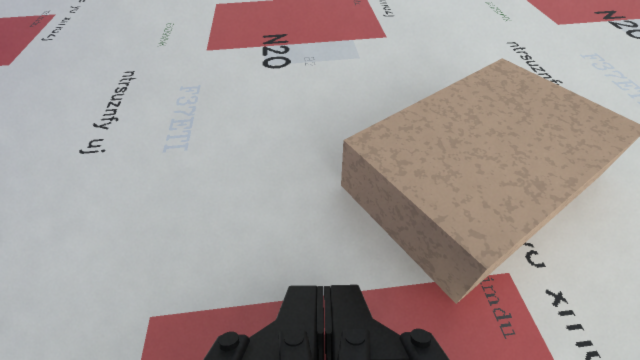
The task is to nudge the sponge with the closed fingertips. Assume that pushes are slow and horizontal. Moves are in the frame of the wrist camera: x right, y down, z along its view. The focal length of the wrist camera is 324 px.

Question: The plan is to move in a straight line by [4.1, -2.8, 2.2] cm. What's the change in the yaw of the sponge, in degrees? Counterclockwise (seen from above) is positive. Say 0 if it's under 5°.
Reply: 0

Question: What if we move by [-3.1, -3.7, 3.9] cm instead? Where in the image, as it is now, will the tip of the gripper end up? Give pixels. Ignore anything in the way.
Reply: [251, 189]
